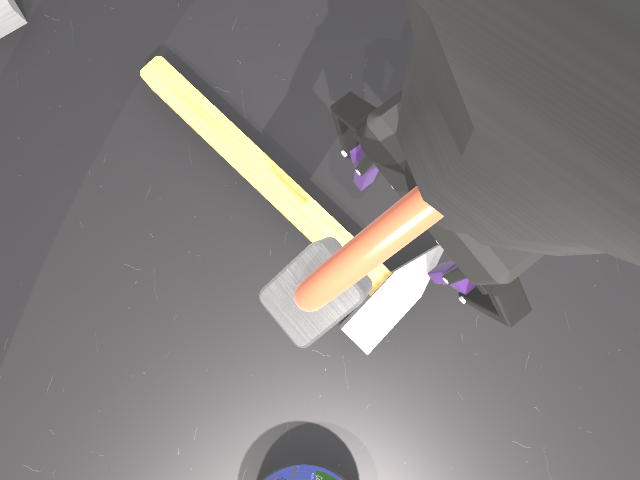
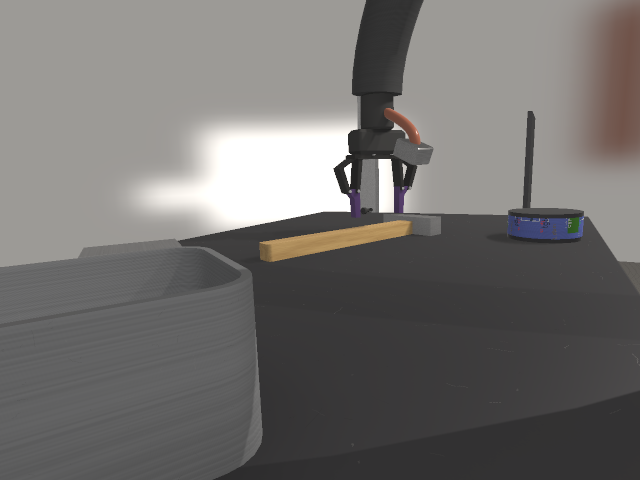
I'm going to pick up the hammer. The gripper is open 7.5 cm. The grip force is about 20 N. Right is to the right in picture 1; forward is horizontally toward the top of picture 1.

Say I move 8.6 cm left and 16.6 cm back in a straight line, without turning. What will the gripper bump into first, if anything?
The can
